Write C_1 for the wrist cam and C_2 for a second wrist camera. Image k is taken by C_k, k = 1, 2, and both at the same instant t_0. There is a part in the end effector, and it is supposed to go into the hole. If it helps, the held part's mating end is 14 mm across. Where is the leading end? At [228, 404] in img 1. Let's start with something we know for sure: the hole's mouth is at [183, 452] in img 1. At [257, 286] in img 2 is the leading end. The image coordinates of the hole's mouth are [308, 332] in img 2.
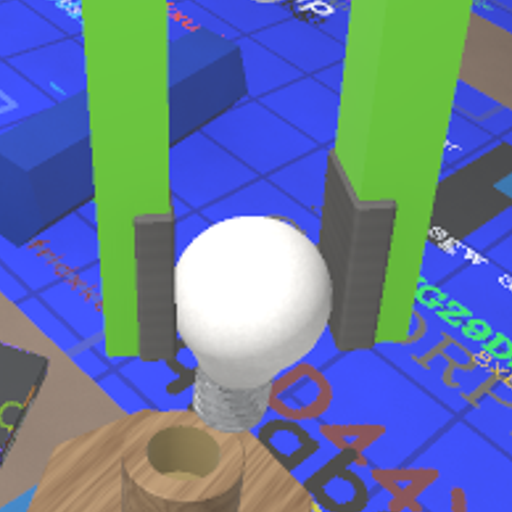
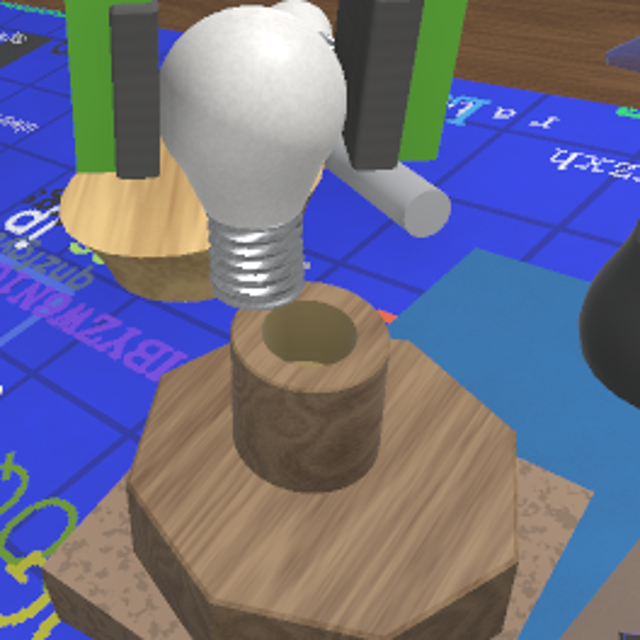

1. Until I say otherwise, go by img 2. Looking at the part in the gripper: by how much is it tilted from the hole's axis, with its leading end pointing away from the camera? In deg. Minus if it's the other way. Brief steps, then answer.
Leading end at [257, 286]
30 mm back along its center line: [249, 101]
If it were straight, that would be at [256, 118]
The difference has a component of 20.1 px further from the camera
At about 4.08 px/mm, that's 20.1 / 4.08 = 4.9 mm
Its back end leans asin(4.9 / 30) = 9° that way, so its leading end points nearer to the camera
Answer: -9

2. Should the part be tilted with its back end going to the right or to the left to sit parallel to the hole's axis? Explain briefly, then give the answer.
Leading end at [257, 286]
30 mm back along its center line: [249, 101]
If it were straight, that would be at [256, 118]
The difference has a component of 8.9 px to the left
At about 7.56 px/mm, that's 8.9 / 7.56 = 1.2 mm
Its back end leans asin(1.2 / 30) = 2° that way, so its leading end points to the right
Answer: Right

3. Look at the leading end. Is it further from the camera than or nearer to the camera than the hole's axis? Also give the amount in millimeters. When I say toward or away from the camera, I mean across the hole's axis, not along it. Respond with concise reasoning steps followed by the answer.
Img 2: leading end at [257, 286], hole at [308, 332]
Img 1: leading end at [228, 404], hole at [183, 452]
Let g be the gap along the axis, d the offset away from img 2's camera, and s the offset to the right in img 2
s ≈ -7.8 mm
In img 2 it looks 6.2 mm out along the axis: 0.71 g + 0.7 d + 0.02 s = 6.2
In img 1 it looks 9.6 mm out along the axis: 0.68 g - 0.73 d + 0.01 s = 9.6
Solving: g = 11.5 mm, d = -2.6 mm
Answer: Nearer, 2.6 mm
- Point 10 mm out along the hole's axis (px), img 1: [186, 416]
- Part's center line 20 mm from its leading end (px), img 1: [242, 336]
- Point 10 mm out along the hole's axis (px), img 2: [310, 284]
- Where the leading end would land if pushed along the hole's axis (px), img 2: [257, 341]
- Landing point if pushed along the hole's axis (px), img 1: [224, 446]
